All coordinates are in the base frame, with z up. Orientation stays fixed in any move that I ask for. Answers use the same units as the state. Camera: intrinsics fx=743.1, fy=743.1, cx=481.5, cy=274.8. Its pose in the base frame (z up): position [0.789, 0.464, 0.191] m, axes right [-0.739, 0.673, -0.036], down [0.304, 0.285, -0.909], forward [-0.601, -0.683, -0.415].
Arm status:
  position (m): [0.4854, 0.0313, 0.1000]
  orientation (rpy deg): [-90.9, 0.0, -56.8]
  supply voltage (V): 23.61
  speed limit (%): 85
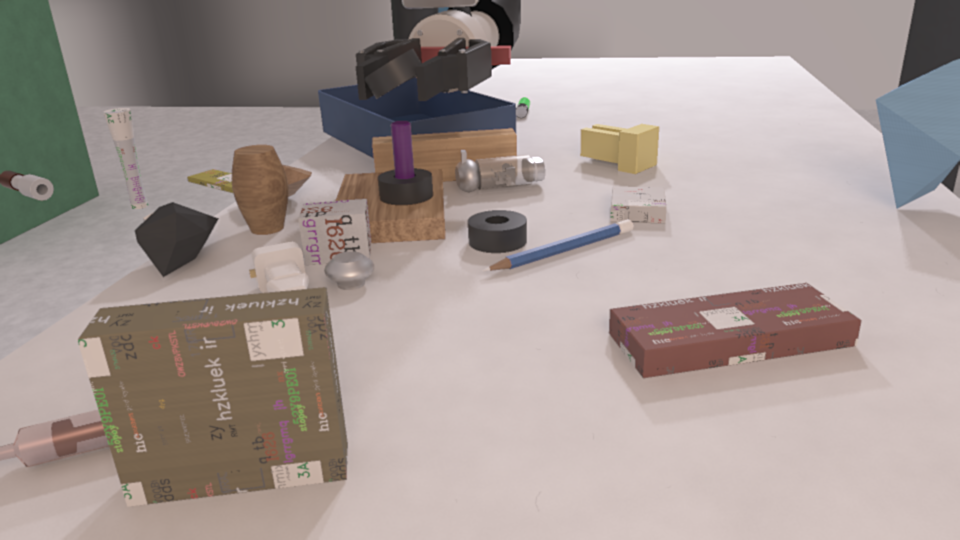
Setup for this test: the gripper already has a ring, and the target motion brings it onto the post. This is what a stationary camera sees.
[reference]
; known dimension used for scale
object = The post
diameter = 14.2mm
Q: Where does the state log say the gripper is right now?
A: [0.4854, 0.0313, 0.1000]
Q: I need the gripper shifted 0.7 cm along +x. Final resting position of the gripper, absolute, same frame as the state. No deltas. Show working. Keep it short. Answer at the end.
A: Now at [0.4854, 0.0313, 0.1000]
Move by [0.0070, 0.0000, 0.0000]
x: 0.4854 + 0.0070 = 0.4924
y: 0.0313 + 0.0000 = 0.0313
z: 0.1000 + 0.0000 = 0.1000
Final answer: [0.4924, 0.0313, 0.1000]
